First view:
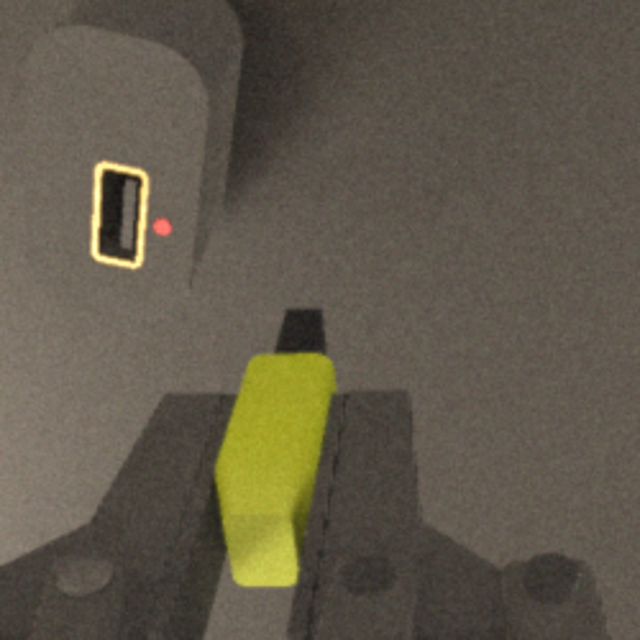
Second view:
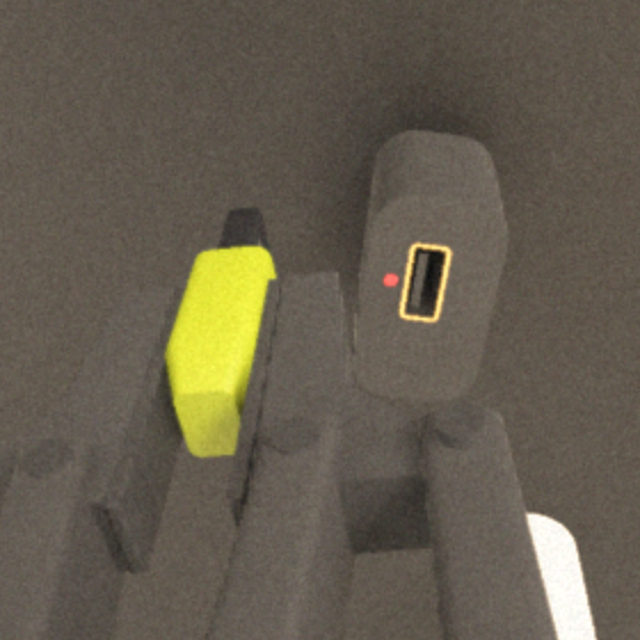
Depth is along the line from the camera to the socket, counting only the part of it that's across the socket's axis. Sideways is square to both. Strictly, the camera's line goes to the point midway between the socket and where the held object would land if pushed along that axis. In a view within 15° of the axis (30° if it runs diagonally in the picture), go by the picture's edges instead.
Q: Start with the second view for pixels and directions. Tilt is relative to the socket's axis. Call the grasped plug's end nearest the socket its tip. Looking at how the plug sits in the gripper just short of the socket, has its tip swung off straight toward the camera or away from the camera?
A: Its tip has swung 2° toward the camera.
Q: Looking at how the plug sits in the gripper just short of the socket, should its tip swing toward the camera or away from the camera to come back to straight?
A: Its tip should swing 2° away from the camera.
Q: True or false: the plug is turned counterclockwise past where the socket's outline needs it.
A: True
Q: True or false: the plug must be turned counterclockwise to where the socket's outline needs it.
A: False
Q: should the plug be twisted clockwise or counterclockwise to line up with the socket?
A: clockwise
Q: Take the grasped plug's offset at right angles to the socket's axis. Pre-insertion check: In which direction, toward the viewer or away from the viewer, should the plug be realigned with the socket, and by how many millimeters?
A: Away from the viewer, 9 mm
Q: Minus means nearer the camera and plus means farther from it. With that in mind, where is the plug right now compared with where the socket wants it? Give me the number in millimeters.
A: -9 mm
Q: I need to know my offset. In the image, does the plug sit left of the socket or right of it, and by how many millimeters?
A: Left of it, 26 mm
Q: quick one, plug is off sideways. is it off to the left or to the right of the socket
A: to the left
